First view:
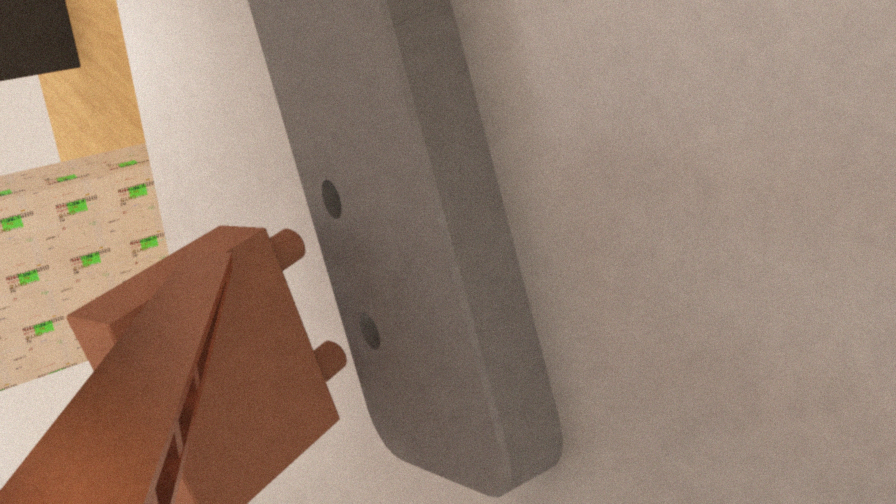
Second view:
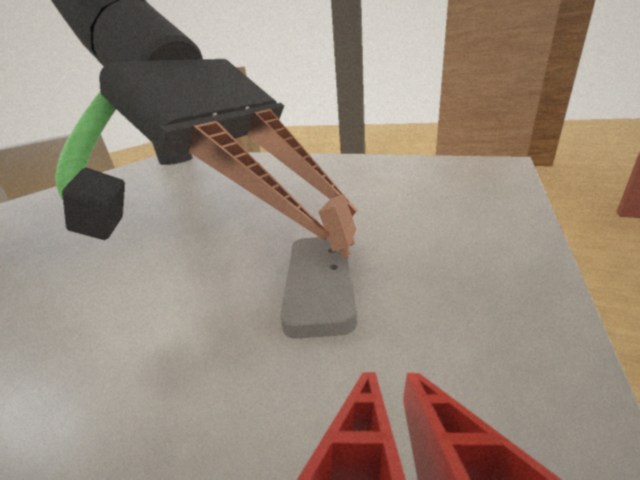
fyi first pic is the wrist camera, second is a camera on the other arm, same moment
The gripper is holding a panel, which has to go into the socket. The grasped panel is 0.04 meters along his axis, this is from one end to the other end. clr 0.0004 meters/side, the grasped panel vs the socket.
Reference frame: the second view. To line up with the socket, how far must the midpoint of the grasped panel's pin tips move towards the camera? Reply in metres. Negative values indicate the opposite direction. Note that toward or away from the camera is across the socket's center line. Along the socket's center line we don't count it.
0.006

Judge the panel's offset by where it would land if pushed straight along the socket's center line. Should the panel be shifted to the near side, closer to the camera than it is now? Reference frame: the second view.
Yes

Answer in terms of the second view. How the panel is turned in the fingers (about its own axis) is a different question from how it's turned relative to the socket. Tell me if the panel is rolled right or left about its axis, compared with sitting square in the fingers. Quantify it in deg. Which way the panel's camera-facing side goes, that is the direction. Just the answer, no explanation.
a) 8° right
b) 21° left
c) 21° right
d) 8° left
c

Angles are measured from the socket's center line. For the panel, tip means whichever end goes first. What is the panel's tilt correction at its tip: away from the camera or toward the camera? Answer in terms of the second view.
The tip needs 12° away from the camera.

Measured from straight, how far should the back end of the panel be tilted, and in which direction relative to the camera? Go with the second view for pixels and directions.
12°, toward the camera

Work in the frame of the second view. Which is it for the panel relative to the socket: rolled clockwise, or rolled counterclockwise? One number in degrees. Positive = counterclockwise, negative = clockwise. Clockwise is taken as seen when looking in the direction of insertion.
-11

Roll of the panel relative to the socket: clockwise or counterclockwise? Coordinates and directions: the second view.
clockwise
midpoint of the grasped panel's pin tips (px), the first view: [316, 299]
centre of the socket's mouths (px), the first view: [350, 266]
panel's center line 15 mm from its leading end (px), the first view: [258, 342]
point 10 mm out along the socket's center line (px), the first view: [299, 283]
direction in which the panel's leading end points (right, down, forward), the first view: [0.58, -0.47, 0.67]
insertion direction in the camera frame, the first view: [0.81, -0.29, 0.50]
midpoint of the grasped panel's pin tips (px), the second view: [349, 250]
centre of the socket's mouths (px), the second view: [332, 258]
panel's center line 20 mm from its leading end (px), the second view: [340, 226]
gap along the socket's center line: 0.003 m
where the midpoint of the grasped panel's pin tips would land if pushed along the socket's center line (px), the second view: [349, 253]
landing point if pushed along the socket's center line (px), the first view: [329, 294]

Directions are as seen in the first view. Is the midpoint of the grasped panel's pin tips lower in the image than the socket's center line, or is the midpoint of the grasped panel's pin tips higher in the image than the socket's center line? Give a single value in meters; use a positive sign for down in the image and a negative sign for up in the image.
0.004

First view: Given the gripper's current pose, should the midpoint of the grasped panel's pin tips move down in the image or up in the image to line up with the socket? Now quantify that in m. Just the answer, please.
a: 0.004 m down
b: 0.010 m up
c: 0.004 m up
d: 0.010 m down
c

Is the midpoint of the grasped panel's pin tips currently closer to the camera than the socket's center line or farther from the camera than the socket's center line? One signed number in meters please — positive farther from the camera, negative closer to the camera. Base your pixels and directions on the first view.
0.014

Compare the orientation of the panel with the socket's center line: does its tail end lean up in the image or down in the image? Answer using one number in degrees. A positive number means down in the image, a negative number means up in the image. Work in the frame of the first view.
14

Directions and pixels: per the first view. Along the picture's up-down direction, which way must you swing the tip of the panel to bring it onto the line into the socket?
Downward
